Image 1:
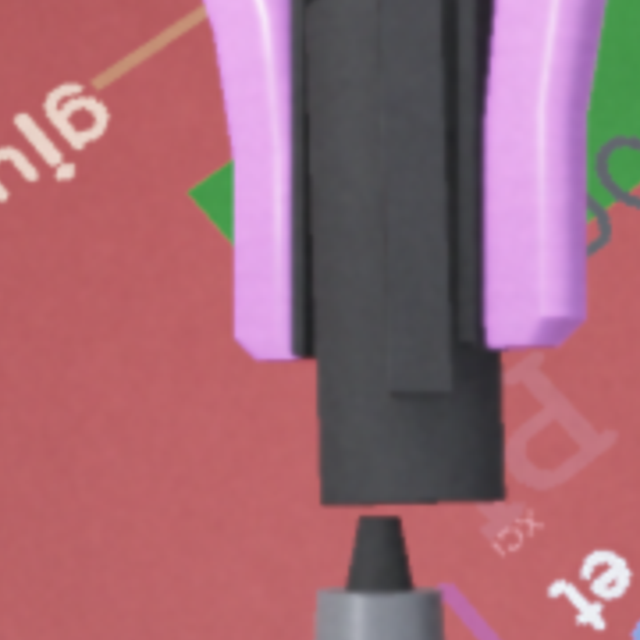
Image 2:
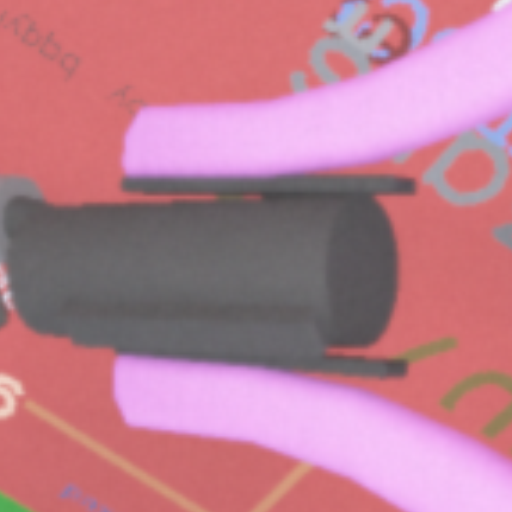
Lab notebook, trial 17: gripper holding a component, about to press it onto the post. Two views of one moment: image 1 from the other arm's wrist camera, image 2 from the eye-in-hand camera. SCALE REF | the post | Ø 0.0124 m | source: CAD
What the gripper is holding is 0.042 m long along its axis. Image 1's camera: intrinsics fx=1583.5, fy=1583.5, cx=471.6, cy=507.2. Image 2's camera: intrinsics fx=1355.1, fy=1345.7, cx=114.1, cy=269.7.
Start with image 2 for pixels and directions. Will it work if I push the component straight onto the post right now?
No. Tilt the component's rear end 2° toward the bottom of the picture, pivoting on its leading end. Move the component 6 mm toward the top of the picture and 3 mm away from the viewer. Then slide it straight on.
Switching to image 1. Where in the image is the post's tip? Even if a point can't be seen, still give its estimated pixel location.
(379, 516)
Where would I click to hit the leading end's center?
(413, 504)
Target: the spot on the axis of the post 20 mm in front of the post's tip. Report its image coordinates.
(379, 289)
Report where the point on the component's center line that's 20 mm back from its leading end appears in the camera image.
(406, 268)
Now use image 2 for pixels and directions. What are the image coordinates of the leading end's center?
(48, 270)
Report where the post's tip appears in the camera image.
(59, 220)
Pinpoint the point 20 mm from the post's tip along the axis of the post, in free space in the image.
(195, 222)
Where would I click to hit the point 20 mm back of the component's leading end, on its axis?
(186, 270)
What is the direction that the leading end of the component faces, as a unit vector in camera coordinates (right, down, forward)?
[-0.79, 0.00, 0.61]
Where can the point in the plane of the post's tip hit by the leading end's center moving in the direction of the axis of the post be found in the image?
(41, 270)
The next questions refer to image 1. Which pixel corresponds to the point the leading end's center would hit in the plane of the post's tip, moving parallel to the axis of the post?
(413, 518)
